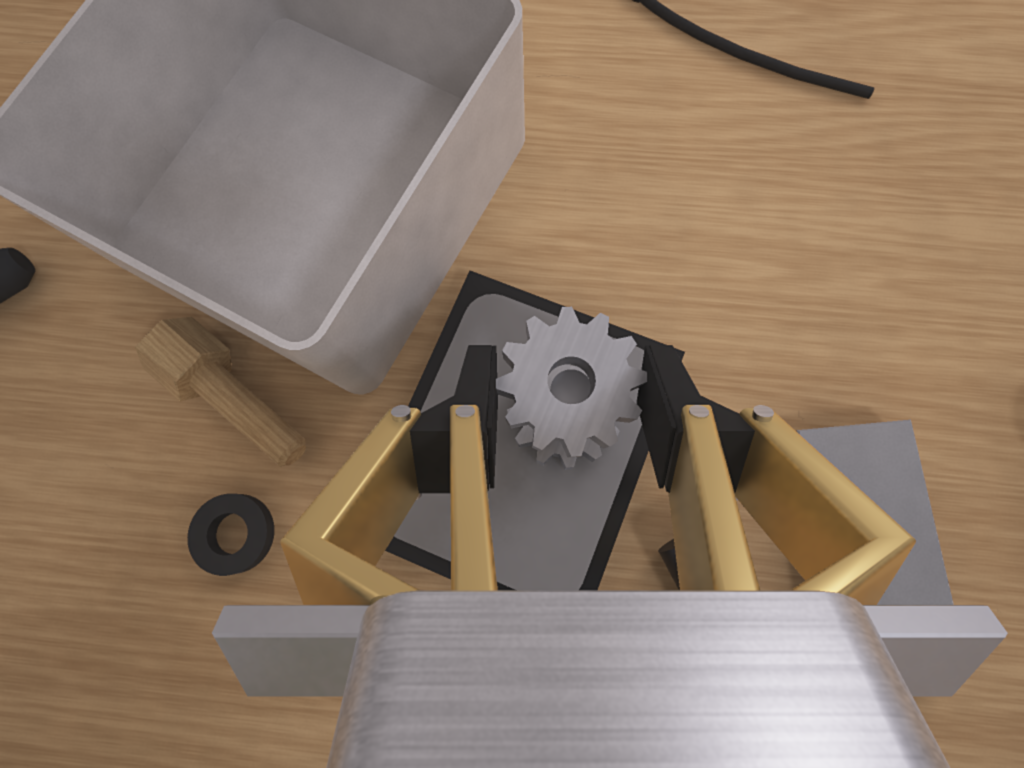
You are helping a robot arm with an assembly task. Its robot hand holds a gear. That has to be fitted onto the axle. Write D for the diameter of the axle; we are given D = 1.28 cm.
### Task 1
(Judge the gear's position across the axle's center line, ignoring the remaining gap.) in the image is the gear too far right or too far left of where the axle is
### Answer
too far left

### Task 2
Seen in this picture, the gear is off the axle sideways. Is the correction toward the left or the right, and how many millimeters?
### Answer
Toward the right, 1.3 mm

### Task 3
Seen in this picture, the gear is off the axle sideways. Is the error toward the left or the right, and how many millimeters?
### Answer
Toward the left, 1.3 mm

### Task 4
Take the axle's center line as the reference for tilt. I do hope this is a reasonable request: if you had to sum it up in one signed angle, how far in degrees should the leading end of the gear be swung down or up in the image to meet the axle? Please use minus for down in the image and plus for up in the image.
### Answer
-3.7°

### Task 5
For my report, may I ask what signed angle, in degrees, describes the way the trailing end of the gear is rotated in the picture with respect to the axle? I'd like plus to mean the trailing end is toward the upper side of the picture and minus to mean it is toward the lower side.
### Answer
-3.7°
